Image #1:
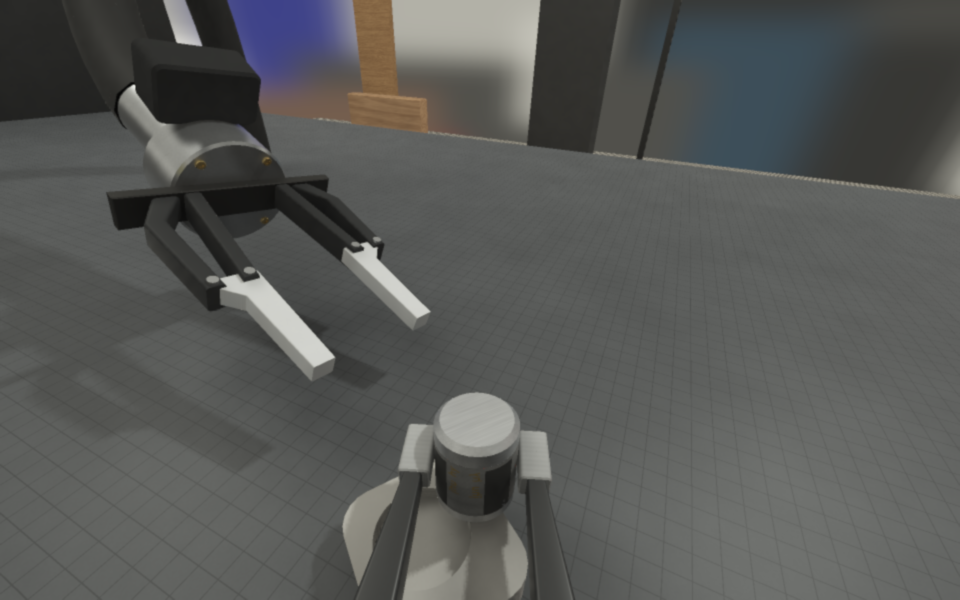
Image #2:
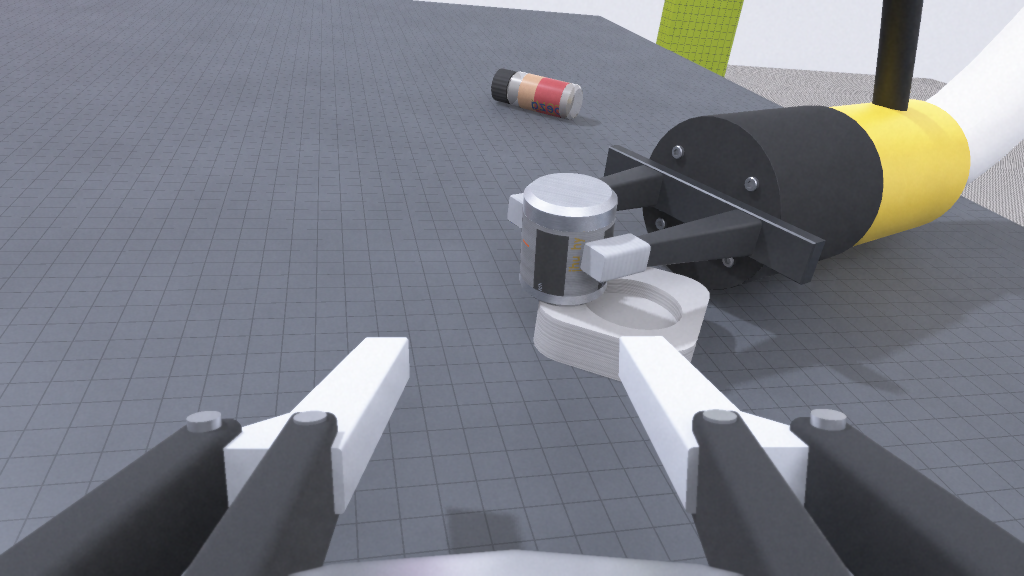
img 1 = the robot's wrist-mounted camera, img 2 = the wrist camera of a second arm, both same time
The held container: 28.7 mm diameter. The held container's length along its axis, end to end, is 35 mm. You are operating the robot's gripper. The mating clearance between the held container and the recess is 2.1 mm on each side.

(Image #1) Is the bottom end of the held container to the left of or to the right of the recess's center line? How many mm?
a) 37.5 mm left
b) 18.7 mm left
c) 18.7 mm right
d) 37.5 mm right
c
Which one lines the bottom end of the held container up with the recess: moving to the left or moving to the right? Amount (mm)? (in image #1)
left, 18.7 mm
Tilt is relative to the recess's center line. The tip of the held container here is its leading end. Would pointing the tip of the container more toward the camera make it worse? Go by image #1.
Yes
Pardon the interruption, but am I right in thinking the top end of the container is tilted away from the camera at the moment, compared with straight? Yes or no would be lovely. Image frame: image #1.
Yes
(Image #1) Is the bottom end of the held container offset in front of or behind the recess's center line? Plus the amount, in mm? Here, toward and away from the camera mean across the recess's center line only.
behind, 14.2 mm
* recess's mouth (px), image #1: (422, 533)
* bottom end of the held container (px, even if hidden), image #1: (474, 488)
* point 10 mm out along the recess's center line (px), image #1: (421, 517)
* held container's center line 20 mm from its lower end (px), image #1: (476, 449)
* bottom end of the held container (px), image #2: (562, 285)
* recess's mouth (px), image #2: (632, 302)
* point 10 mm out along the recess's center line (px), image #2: (638, 275)
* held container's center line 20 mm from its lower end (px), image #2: (567, 232)
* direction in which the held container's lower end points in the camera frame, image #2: [-0.03, 0.83, 0.55]
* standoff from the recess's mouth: 1.4 mm
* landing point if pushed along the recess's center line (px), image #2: (561, 289)
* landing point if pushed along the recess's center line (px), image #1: (474, 490)
